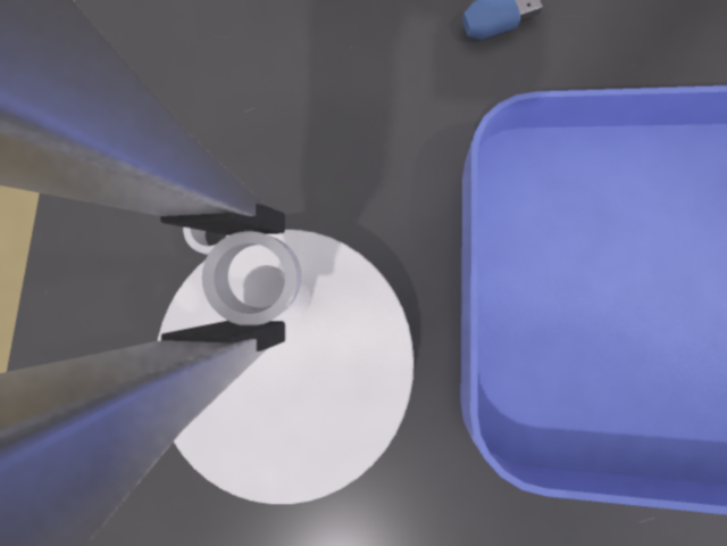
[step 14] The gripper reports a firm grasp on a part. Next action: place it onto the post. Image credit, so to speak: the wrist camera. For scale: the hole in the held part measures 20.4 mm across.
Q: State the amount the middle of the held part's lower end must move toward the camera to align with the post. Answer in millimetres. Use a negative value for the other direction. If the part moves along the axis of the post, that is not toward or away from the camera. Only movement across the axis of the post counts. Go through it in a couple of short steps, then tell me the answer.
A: Leading end at (259, 276), post at (263, 290)
Gap along the axis ≈ 8.3 mm
Pushed straight on, it lands at (268, 280)
Its miss has a component of 1.0 px toward the camera
Scale that way ≈ 2.74 px/mm
Offset = 1.0 / 2.74 = 0.4 mm
Answer: -0.4
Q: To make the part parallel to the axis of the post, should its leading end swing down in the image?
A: yes
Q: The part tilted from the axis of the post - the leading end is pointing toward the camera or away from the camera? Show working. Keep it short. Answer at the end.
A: Leading end at (259, 276)
10 mm back along its center line: (252, 278)
If it were straight, that would be at (247, 271)
The difference has a component of 6.9 px toward the camera
At about 3.13 px/mm, that's 6.9 / 3.13 = 2.2 mm
Its back end leans asin(2.2 / 10) = 13° that way, so its leading end points away from the camera
Answer: away
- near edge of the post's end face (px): (284, 297)
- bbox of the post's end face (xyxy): [242, 267, 285, 312]
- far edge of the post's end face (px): (244, 282)
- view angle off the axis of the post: 22°
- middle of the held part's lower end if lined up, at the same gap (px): (254, 287)
